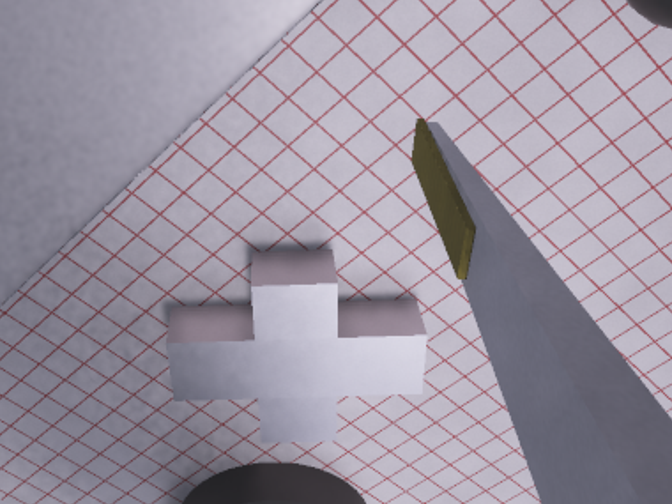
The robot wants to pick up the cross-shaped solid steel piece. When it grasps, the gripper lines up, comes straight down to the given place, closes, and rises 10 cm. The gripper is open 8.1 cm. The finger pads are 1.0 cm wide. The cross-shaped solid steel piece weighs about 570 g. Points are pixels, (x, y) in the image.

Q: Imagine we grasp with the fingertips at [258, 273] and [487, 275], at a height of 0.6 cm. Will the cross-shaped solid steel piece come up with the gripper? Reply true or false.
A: false
